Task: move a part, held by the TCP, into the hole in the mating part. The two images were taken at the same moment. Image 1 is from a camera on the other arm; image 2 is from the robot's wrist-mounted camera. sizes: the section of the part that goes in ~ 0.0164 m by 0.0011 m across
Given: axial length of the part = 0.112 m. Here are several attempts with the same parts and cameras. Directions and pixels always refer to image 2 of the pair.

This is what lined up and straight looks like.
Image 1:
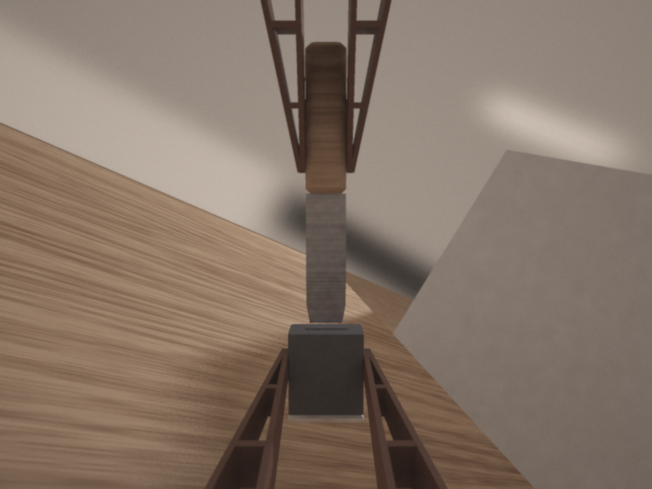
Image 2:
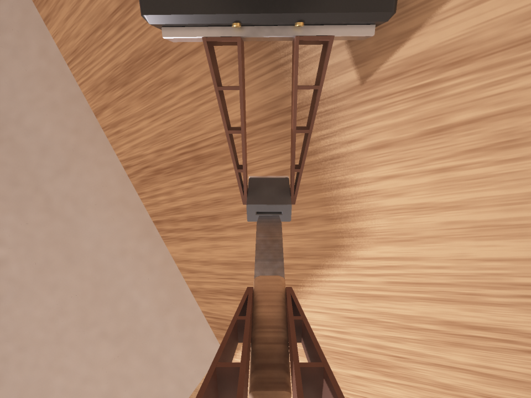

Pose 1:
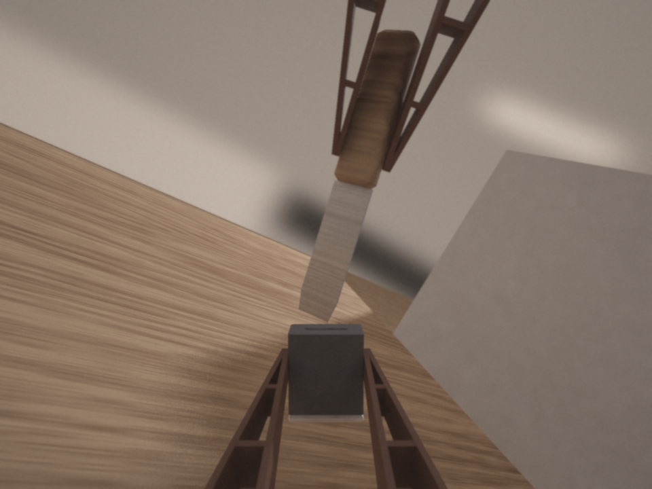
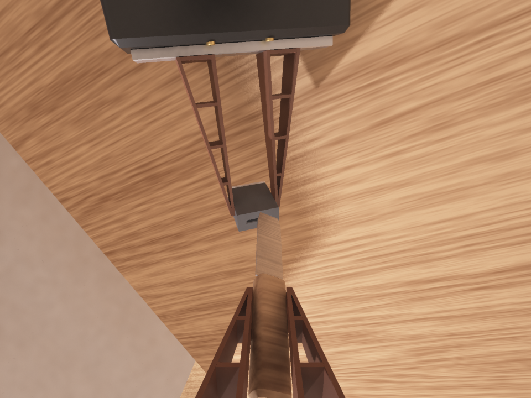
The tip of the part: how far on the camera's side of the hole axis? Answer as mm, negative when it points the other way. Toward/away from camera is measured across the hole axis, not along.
+6.4
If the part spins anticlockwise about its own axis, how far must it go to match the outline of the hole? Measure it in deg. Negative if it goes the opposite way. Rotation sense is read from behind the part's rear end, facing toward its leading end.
+27
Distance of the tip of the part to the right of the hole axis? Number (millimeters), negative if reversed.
+7.5
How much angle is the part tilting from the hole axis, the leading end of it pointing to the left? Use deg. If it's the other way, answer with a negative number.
-16
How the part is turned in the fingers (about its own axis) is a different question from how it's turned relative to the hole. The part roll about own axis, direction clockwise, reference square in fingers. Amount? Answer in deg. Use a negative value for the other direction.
+27
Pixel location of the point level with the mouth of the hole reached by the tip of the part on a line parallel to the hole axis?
(265,208)
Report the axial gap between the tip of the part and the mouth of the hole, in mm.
7.8

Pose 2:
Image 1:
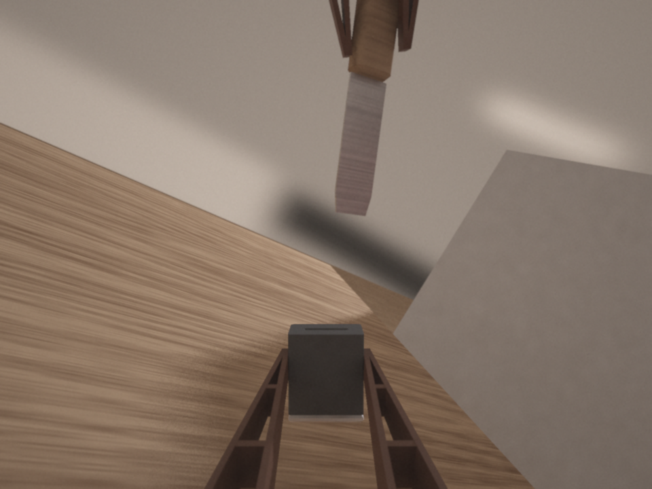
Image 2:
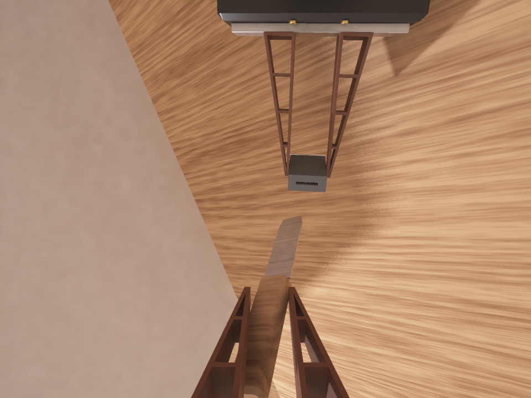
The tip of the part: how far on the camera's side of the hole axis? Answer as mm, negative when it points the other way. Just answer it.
+3.6
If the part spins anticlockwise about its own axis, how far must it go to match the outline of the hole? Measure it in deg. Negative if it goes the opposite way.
-26
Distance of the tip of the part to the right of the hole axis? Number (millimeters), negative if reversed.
-9.8
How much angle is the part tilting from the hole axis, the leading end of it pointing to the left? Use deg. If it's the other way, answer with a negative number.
-7
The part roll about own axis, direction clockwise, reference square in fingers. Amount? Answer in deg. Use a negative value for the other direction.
-26
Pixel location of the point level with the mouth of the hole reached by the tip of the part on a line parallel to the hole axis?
(294,179)
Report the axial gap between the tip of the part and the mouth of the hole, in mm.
47.6

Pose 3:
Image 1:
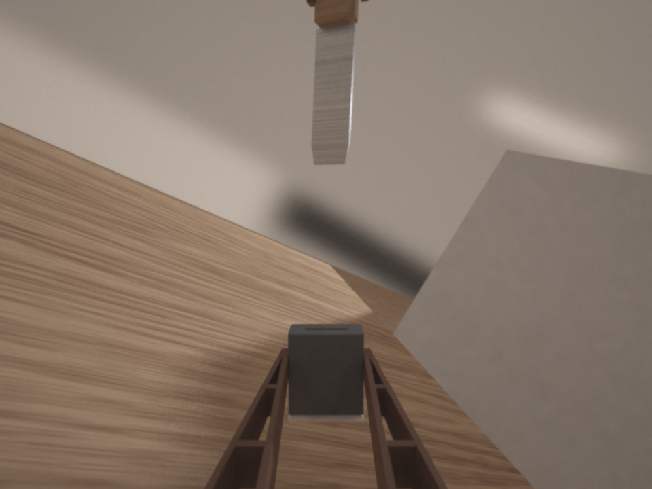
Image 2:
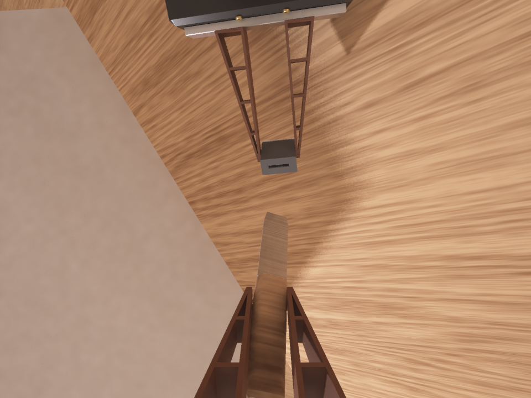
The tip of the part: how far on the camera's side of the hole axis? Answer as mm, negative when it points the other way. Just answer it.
+2.3
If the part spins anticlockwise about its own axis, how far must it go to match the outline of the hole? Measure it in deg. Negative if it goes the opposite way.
+25
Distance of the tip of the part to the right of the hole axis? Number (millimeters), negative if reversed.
-1.6
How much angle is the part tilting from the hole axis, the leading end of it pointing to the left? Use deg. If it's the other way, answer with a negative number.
-3
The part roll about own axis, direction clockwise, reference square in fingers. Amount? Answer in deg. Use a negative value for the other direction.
+18
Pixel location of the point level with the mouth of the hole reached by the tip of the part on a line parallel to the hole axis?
(276,163)
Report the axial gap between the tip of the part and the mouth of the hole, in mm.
67.4
